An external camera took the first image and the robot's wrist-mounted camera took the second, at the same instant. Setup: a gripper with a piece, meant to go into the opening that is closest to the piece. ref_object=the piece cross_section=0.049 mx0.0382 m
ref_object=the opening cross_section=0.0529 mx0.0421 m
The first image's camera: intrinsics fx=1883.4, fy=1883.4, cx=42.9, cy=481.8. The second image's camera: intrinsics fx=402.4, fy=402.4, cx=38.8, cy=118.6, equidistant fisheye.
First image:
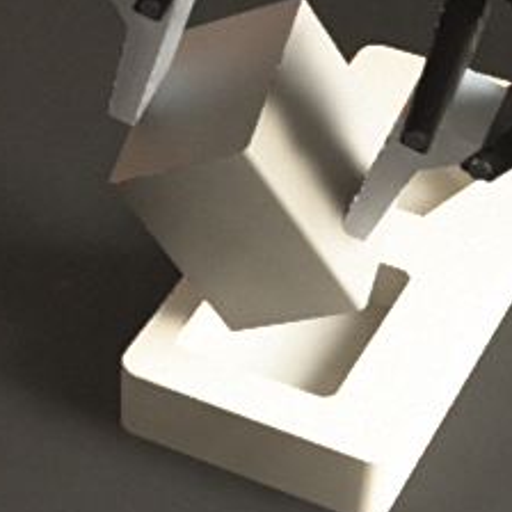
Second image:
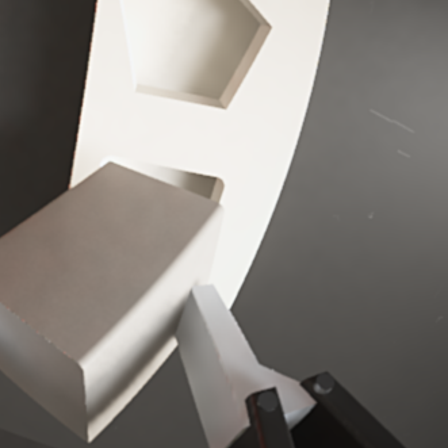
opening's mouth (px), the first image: (295, 308)
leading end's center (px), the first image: (319, 245)
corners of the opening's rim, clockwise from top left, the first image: (263, 222), (415, 273), (331, 402), (171, 344)
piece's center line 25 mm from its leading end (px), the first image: (268, 175)
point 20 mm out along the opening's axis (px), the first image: (302, 245)
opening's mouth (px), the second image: (147, 234)
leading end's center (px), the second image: (157, 244)
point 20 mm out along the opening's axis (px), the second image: (145, 269)
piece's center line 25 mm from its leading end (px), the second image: (105, 296)
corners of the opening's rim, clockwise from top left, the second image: (102, 153), (228, 178), (183, 300), (76, 278)
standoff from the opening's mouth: 15.6 mm
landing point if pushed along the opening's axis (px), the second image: (157, 218)
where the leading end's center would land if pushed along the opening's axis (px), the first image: (313, 293)

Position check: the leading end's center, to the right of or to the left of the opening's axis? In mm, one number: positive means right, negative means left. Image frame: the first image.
3.9

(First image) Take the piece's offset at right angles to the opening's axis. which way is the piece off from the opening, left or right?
right

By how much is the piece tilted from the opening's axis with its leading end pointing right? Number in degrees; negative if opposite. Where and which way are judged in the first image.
33

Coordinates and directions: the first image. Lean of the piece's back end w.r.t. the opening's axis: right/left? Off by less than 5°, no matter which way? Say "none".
left

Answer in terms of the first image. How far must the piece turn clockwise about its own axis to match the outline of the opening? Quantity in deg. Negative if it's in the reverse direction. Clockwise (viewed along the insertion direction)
7

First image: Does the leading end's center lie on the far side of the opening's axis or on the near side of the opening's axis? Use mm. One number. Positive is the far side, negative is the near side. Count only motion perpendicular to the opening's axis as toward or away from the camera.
6.0

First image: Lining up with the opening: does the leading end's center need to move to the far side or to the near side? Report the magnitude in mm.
near side, 6.0 mm

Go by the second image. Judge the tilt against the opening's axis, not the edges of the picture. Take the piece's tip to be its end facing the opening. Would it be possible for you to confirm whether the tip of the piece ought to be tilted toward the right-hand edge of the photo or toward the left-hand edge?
It ought to be tilted toward the left-hand edge.

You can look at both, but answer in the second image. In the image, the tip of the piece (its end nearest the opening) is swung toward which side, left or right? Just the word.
right

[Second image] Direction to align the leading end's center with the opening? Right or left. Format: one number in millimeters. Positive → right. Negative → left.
-3.2

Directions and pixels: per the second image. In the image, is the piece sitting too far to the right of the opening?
Yes
